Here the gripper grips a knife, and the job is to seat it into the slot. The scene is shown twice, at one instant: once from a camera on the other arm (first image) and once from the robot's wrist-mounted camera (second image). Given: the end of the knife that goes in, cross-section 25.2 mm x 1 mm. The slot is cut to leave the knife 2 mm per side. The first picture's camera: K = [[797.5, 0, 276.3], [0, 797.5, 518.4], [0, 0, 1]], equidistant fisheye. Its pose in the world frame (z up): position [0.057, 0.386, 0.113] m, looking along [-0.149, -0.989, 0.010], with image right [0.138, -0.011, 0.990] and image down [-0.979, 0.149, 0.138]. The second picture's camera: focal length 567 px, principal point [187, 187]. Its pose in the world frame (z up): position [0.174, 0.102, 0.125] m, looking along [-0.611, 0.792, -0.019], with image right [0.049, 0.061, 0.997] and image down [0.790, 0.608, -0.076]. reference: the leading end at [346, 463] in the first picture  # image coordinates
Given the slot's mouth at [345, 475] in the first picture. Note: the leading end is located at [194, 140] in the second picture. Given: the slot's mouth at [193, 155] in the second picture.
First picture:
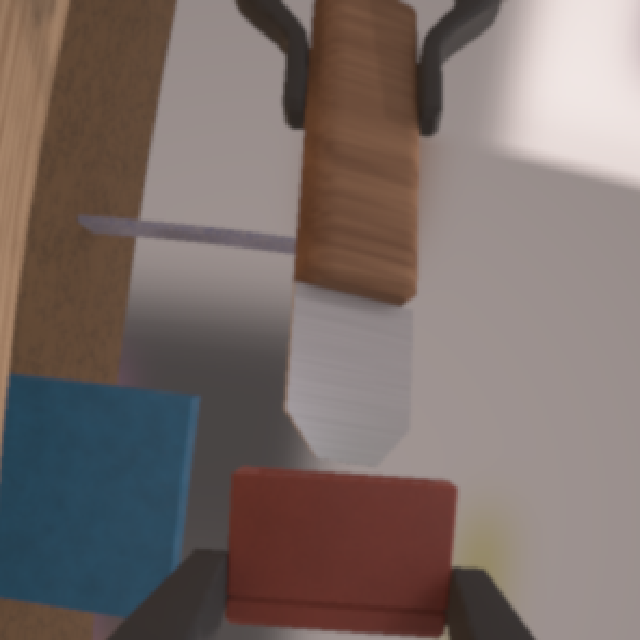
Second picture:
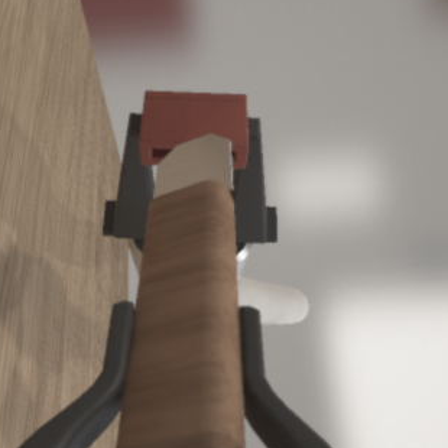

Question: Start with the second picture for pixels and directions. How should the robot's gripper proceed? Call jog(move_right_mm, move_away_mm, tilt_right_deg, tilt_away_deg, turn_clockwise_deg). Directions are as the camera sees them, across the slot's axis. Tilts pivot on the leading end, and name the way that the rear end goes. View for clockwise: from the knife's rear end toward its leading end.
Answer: jog(-0.1, 9.6, 0, 15, 26)
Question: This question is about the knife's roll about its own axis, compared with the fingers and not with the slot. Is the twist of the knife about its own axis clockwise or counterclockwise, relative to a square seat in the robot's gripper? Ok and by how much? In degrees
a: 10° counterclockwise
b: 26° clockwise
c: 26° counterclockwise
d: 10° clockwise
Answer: c
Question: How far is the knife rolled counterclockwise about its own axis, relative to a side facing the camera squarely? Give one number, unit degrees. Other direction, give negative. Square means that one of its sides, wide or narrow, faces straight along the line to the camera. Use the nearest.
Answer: 26
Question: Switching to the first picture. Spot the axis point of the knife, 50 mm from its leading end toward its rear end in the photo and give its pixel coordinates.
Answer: [358, 217]
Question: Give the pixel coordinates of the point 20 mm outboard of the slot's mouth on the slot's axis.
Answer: [352, 357]
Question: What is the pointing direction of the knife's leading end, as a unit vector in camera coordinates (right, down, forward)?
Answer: [-0.07, 0.99, -0.11]
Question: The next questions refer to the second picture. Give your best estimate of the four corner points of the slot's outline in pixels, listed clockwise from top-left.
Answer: [151, 149], [236, 152], [234, 162], [151, 158]
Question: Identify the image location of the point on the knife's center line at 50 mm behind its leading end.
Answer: [189, 244]
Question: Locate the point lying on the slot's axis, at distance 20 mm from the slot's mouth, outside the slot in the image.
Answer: [191, 202]
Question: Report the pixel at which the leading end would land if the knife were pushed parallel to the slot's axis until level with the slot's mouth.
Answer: [194, 136]
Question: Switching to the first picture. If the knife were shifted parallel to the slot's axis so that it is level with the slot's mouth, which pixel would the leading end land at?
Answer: [346, 471]
